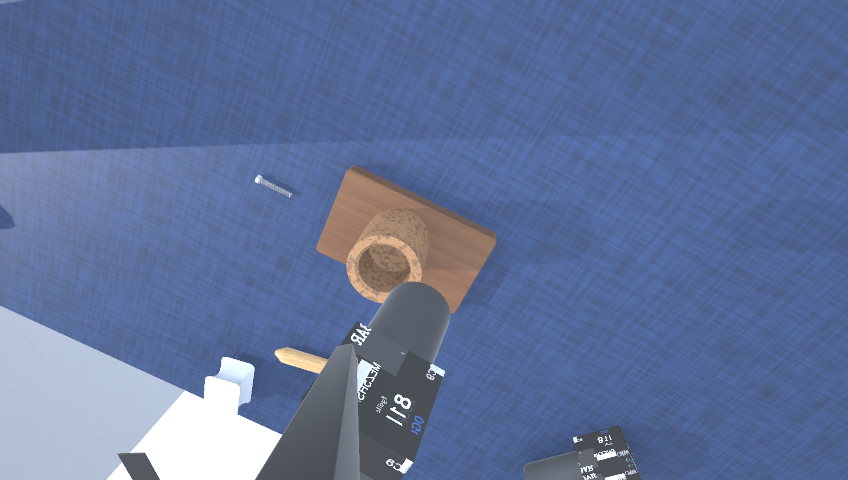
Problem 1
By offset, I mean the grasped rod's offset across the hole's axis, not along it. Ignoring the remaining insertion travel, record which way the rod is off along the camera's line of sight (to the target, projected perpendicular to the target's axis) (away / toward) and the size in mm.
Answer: Toward, 12.8 mm
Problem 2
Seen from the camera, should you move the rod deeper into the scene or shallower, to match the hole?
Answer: Deeper
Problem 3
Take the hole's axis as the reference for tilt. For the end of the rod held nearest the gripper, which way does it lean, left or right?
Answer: left
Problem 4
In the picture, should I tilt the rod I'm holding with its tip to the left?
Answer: Yes
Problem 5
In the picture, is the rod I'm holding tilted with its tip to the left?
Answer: No
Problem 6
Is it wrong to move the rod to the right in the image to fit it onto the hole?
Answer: Yes
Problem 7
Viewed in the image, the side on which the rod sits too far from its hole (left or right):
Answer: Right
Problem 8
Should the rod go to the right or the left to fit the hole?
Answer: It should go to the left.
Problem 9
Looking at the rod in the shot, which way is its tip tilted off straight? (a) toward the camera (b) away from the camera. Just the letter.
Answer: a
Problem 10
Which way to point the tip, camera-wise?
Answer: Away from the camera.
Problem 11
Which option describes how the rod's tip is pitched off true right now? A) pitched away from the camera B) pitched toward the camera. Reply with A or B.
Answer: B
